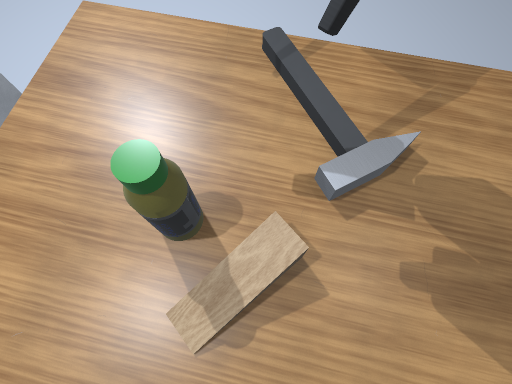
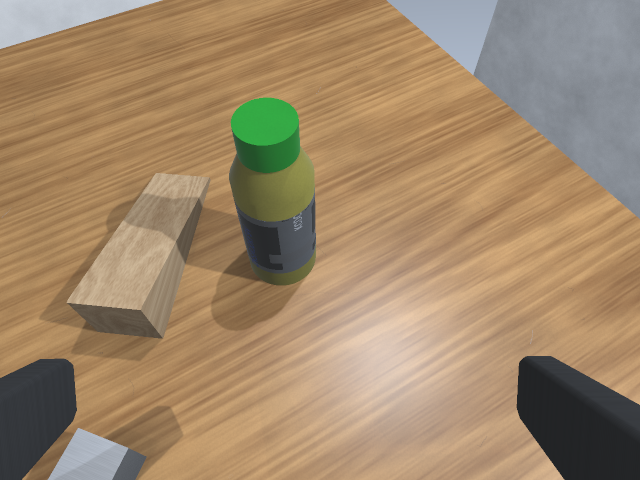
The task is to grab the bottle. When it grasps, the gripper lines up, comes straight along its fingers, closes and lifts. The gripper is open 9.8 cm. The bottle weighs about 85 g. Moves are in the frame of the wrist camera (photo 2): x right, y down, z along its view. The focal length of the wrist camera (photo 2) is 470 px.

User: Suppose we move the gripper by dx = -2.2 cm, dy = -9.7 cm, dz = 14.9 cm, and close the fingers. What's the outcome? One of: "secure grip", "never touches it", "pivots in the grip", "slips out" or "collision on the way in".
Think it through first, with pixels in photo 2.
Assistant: Open fingertips: (178, 121) and (360, 120)
Their height above the table: 6.7 cm
Way in: clear.
The fingers overlap it by 6.2 cm from their tips.
Width at the pads: 2.7 cm
Once gripped, the pads press on it head-on.
Weight: about 85 g
Center of mass: (276, 208)
The pads can hold that.
Answer: secure grip

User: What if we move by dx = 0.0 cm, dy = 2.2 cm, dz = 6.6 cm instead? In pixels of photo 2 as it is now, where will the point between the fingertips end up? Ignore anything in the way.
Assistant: (305, 391)

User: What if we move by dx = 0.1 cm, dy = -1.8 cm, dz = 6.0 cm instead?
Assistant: (307, 280)
